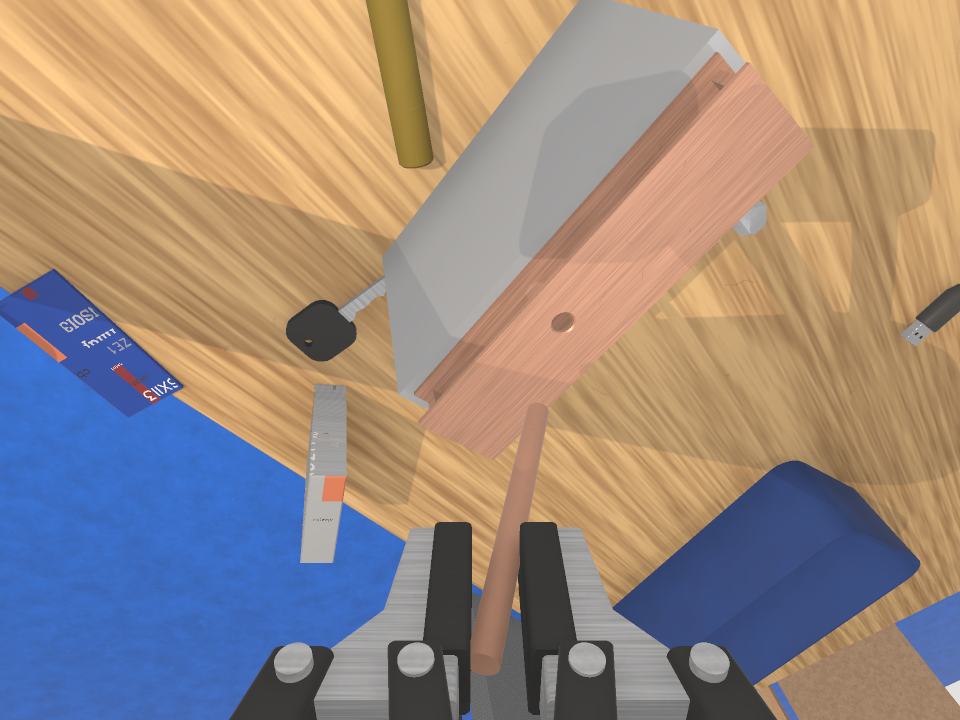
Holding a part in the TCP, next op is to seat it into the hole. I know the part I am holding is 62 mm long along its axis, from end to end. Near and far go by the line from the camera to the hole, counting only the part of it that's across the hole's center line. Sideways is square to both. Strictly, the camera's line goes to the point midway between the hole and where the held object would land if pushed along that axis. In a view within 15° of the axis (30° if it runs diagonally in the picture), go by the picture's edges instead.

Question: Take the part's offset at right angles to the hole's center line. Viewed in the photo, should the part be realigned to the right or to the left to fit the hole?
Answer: Right
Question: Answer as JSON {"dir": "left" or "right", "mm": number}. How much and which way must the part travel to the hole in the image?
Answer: {"dir": "right", "mm": 15.1}
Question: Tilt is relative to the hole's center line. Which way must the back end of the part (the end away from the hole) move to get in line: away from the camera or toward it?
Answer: Away from the camera
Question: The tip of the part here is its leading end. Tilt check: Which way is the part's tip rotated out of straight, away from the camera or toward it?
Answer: The tip is rotated 14° away from the camera.
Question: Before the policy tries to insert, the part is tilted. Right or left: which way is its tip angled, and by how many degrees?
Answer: Right, 18 degrees
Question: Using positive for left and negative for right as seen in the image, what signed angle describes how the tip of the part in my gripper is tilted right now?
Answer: -18°
